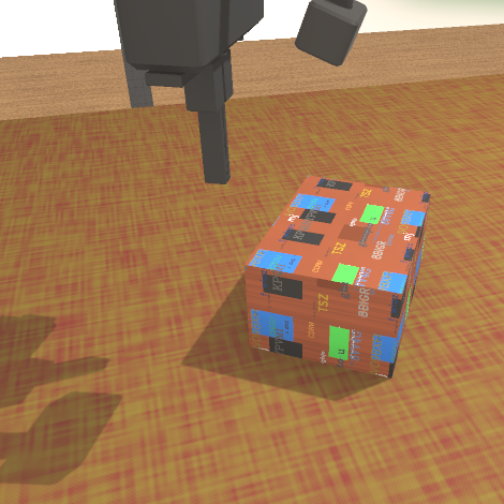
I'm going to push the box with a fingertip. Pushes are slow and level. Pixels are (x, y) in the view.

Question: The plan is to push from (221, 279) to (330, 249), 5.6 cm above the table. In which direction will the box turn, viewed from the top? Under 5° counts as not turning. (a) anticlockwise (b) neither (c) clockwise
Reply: a
